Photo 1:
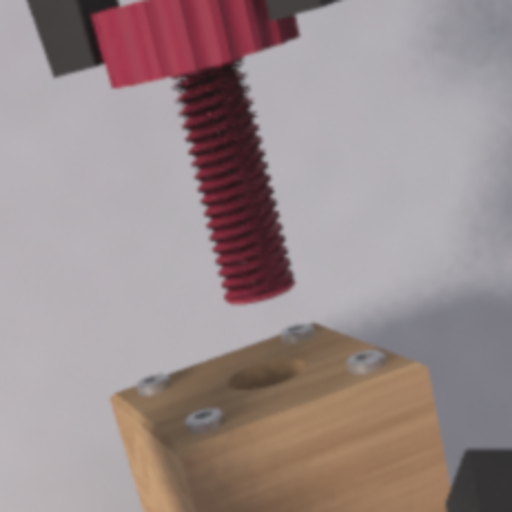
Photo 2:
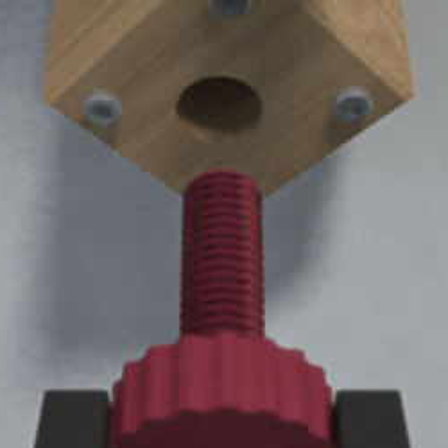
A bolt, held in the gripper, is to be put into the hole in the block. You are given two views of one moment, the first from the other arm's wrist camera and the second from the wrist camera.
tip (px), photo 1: (260, 293)
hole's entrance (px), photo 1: (266, 374)
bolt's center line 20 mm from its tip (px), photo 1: (224, 142)
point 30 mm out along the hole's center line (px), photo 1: (210, 147)
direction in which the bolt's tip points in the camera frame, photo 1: [0.25, 0.89, 0.37]
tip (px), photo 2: (222, 195)
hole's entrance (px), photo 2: (219, 111)
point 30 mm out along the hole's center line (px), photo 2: (218, 301)
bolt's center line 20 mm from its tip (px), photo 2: (222, 325)
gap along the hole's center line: 10 mm
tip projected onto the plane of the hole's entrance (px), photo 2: (222, 139)
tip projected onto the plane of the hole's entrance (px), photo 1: (276, 361)
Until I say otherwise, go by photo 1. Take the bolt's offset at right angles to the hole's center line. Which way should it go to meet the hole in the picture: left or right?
Left
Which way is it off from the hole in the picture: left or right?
Right
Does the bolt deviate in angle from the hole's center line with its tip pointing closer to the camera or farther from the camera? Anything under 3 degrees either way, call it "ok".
ok
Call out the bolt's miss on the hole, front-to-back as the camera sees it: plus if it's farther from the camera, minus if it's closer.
+4 mm
